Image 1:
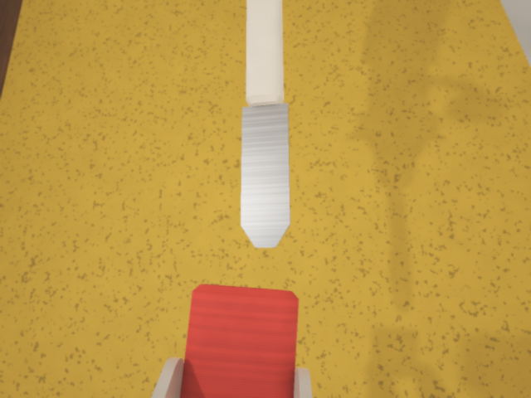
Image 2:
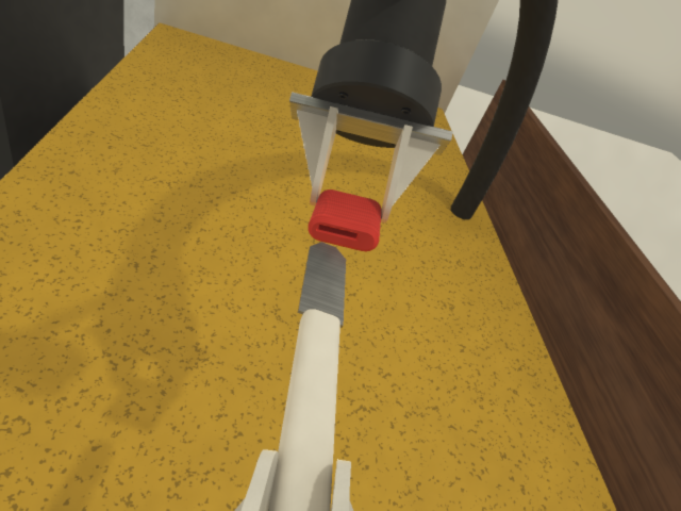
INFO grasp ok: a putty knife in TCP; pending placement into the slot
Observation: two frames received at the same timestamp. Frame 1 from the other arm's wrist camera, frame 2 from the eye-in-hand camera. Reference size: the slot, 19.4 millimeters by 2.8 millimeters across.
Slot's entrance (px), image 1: [254, 288]
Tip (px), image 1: [265, 247]
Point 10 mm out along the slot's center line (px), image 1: [257, 259]
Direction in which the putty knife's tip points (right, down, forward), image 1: [0.00, 0.98, -0.21]
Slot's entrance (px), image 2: [337, 232]
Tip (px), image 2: [328, 245]
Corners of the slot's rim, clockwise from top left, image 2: [319, 225], [357, 234], [355, 239], [318, 230]
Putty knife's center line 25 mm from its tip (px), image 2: [325, 274]
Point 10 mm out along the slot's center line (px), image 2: [335, 241]
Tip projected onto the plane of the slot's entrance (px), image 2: [332, 231]
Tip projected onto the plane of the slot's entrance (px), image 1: [262, 289]
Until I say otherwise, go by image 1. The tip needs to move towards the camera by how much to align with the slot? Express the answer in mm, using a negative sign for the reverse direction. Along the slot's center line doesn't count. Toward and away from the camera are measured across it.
0.0
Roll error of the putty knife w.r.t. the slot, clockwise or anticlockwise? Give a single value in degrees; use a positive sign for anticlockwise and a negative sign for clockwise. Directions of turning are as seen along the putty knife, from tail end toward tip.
-11
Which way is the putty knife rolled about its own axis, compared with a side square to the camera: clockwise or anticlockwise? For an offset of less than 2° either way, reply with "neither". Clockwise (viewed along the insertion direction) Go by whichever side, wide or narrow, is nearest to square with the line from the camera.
Clockwise
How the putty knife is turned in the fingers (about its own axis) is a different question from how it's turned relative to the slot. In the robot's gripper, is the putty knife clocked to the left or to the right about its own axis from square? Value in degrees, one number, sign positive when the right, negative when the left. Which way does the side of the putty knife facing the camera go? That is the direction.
-18
